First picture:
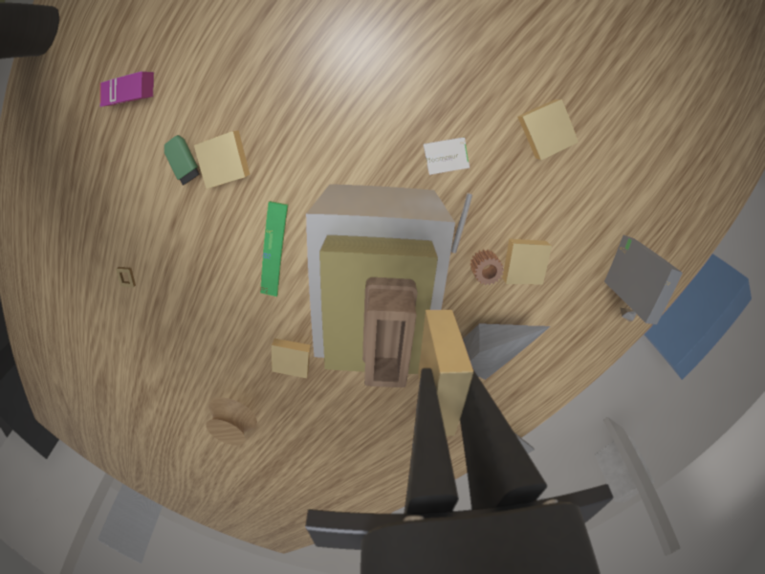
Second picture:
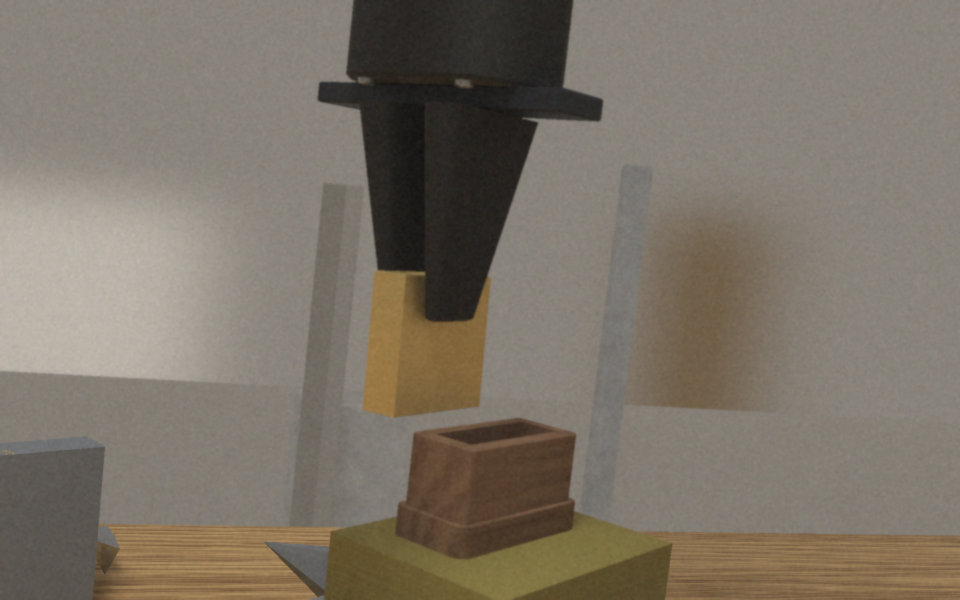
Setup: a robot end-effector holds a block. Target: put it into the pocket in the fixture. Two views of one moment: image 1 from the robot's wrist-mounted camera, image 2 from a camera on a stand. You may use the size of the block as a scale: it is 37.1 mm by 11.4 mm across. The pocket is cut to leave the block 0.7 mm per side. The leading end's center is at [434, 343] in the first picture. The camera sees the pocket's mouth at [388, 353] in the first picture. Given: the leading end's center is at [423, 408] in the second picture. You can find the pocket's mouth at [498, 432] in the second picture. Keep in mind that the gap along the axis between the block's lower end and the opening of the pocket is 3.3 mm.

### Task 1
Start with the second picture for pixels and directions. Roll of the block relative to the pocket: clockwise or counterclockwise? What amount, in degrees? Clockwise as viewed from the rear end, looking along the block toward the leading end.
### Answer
2° counterclockwise

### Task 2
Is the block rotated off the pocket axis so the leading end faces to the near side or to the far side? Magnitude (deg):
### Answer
1° to the near side

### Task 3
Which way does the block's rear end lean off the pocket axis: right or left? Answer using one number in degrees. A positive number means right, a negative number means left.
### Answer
-1

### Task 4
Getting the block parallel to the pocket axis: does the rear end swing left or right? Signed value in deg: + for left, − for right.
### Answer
-1

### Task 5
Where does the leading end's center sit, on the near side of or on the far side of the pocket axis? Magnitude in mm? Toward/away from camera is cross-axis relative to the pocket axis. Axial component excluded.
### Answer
5.6 mm to the far side

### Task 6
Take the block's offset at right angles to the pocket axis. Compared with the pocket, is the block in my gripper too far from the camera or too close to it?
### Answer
It's too far from the camera.
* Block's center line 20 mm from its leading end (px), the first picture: [441, 374]
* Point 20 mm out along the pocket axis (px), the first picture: [388, 383]
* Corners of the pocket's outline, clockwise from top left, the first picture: [376, 319], [405, 321], [398, 382], [373, 381]
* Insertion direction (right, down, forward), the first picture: [0.01, -0.49, 0.87]
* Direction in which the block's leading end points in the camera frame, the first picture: [-0.02, -0.49, 0.87]
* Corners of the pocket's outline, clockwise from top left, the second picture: [434, 433], [522, 421], [557, 431], [470, 444]
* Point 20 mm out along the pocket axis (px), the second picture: [506, 361]
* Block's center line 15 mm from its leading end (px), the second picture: [427, 355]
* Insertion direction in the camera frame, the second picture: [-0.11, 0.99, 0.09]
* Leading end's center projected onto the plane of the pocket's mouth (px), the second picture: [421, 419]
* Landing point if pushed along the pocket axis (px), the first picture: [433, 339]
